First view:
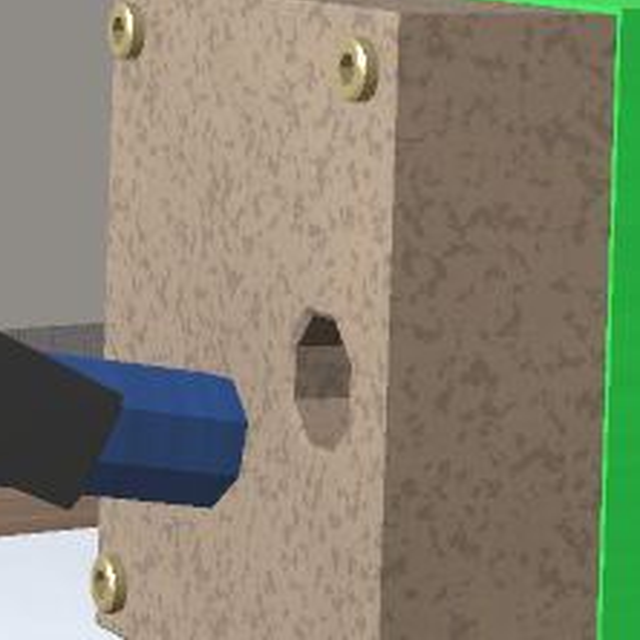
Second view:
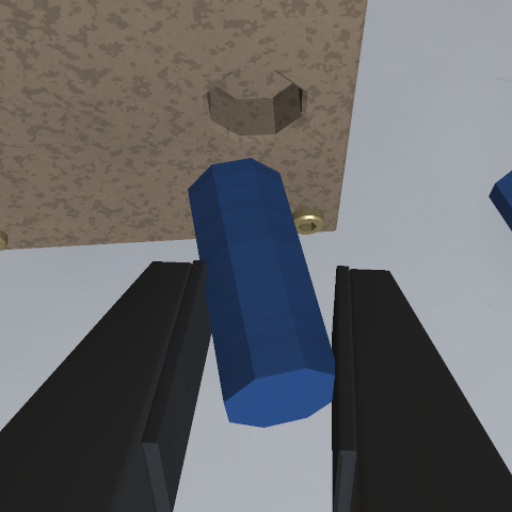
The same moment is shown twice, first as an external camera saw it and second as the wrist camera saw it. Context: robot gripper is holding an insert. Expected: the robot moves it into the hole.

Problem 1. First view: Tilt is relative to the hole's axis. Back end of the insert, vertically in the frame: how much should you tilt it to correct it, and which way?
8°, down
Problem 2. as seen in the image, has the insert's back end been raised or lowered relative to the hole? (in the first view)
it's been raised.
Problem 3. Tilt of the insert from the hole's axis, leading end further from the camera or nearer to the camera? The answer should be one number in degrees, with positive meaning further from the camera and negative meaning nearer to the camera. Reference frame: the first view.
+10
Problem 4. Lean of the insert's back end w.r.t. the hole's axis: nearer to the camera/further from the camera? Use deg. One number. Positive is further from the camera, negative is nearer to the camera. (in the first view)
-10
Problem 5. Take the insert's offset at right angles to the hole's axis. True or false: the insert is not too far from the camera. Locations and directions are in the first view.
False
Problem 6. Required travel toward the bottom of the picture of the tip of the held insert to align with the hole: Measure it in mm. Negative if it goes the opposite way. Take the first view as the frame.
-4.7
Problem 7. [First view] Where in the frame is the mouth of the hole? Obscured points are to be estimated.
[317, 383]
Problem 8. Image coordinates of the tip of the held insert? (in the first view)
[208, 439]
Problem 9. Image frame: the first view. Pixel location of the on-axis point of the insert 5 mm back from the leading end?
[163, 434]
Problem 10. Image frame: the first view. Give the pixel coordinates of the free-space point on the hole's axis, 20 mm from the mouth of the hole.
[119, 391]
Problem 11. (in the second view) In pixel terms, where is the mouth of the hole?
[255, 109]
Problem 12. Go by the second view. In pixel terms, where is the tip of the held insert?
[236, 194]
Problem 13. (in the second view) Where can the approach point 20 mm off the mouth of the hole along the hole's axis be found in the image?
[263, 242]
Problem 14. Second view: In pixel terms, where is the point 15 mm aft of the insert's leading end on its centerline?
[257, 286]
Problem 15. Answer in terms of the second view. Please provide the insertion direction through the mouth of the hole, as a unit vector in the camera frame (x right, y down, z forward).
[-0.08, -0.88, 0.46]
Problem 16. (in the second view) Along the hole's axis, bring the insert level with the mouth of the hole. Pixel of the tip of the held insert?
[234, 136]
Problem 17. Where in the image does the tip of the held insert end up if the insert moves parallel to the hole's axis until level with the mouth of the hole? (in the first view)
[300, 435]
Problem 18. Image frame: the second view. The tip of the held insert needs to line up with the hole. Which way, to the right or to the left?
Right
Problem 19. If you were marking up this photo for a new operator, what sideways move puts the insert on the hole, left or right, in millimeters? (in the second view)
Right, 3.1 mm
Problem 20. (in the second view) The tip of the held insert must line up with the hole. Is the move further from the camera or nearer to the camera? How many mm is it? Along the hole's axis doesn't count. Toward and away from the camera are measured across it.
5.4 mm nearer
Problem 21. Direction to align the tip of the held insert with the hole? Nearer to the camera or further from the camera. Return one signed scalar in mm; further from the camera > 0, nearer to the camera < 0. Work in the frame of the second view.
-5.4
